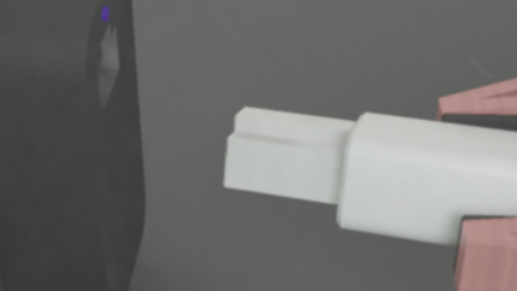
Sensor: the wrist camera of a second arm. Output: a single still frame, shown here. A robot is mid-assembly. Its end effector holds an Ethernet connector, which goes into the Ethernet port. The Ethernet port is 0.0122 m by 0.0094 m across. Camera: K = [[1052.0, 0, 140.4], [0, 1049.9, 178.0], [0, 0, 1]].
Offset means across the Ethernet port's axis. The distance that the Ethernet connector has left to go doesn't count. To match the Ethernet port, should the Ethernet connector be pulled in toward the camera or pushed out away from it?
Pushed out

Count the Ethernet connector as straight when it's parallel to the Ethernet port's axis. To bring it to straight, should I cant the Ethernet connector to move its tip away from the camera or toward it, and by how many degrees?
Tip toward the camera, 7°

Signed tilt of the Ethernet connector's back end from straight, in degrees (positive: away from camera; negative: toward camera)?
-7°

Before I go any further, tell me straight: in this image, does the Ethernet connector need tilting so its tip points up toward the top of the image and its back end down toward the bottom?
No

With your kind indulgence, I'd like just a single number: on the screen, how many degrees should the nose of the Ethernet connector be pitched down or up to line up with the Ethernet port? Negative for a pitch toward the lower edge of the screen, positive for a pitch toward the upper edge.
-5°

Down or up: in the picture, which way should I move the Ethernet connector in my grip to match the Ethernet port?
up

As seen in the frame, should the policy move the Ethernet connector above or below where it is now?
Above
